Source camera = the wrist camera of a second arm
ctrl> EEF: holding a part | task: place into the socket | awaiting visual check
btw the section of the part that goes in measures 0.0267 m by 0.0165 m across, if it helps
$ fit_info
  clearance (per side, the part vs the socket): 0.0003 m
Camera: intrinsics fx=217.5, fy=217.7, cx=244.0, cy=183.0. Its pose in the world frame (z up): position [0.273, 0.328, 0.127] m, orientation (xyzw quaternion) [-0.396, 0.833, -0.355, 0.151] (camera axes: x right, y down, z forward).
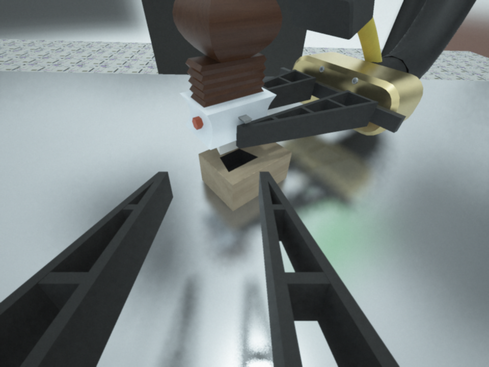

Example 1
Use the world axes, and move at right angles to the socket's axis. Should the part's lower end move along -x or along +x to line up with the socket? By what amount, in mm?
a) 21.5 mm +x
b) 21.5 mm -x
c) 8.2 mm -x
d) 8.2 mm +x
c
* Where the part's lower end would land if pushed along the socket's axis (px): (229, 153)
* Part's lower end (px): (229, 143)
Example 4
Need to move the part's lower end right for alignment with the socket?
Yes
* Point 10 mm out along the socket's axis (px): (236, 147)
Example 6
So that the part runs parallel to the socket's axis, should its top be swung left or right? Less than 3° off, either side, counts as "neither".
neither
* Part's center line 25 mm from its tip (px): (228, 110)
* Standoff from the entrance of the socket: 8.6 mm
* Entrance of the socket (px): (236, 158)
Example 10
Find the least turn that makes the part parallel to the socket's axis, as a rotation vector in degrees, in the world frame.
[0, 0, 0]
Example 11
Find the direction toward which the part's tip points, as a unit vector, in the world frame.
[0.00, 0.00, -1.00]
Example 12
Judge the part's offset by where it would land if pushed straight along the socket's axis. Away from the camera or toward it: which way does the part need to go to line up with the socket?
toward
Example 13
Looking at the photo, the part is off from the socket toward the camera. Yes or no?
No
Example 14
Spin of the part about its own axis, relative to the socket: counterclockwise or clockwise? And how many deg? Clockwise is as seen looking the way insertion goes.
4° clockwise
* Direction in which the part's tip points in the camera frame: [-0.03, 0.71, 0.70]
